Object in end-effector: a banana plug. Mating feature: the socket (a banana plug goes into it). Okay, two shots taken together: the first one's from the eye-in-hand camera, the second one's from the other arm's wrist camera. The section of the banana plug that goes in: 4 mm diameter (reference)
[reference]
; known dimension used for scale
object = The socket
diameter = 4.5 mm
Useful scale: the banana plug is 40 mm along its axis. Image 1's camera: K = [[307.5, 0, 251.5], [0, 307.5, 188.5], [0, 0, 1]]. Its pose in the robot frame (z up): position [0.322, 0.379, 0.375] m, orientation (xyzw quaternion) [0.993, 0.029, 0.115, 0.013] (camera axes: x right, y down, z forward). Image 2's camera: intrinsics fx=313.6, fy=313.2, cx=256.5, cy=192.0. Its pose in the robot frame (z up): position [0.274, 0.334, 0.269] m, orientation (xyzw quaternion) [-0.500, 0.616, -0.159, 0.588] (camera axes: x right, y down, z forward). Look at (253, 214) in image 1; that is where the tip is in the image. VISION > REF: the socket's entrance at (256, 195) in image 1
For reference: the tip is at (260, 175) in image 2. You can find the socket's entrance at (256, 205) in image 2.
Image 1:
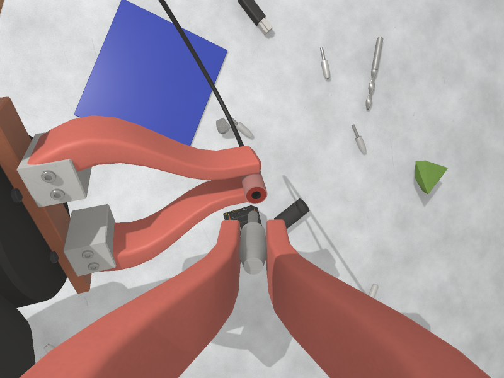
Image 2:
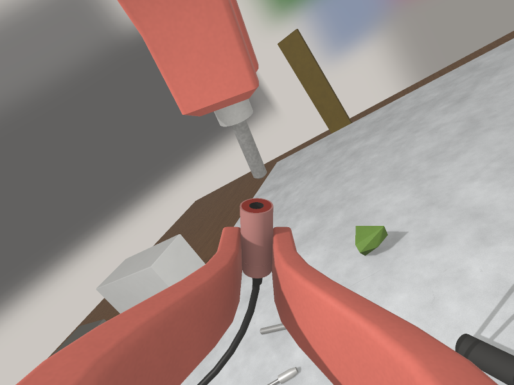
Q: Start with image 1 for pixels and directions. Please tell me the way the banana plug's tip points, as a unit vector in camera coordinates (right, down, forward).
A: [0.00, -0.30, 0.95]

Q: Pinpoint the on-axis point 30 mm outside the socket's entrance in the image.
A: (269, 244)

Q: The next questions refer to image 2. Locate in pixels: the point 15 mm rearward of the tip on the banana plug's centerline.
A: (240, 128)

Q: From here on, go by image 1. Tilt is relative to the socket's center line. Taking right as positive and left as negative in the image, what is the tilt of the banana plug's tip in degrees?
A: 4°

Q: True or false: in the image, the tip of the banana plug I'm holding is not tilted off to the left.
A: True

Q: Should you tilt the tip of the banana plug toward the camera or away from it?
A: toward

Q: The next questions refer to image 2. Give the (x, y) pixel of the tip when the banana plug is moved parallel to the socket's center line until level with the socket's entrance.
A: (260, 210)

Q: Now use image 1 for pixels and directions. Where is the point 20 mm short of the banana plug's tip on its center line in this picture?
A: (253, 235)

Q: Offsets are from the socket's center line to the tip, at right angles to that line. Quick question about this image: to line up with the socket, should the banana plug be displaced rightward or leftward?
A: It should be displaced rightward.

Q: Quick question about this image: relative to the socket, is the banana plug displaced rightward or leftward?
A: It's displaced leftward.

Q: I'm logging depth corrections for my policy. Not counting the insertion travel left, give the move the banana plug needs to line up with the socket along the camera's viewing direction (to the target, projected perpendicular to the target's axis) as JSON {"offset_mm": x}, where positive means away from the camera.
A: {"offset_mm": -0.7}

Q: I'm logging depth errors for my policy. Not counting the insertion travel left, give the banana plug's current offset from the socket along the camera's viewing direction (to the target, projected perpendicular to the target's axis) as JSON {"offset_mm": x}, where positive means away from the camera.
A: {"offset_mm": 0.7}

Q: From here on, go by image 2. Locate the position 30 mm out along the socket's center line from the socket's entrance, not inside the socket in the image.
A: (255, 104)

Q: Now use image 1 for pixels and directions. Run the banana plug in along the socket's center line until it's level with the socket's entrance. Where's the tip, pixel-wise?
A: (249, 198)
